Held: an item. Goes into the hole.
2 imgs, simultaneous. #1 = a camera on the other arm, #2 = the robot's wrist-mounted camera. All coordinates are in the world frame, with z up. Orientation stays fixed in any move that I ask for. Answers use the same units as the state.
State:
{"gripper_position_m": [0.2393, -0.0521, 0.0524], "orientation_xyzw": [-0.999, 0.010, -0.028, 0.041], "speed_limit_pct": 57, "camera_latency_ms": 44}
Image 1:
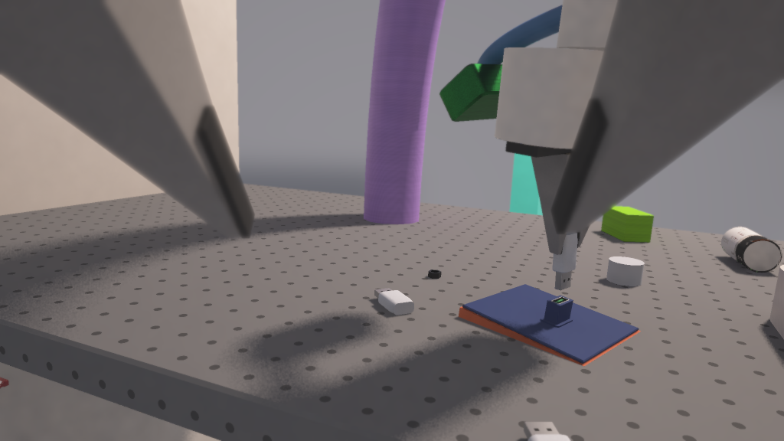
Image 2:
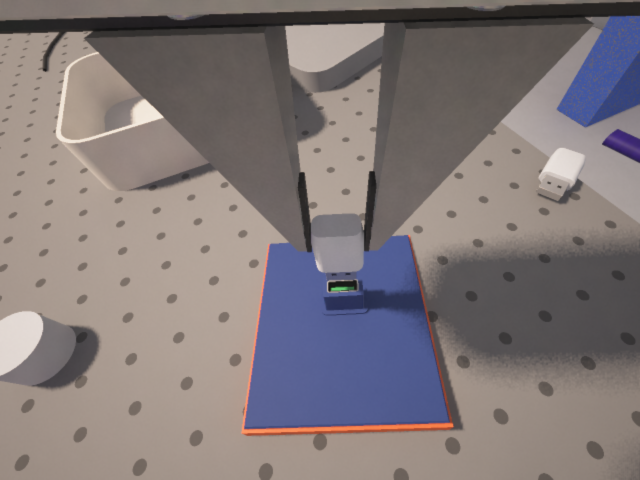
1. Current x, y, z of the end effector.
[0.2393, -0.0521, 0.0524]
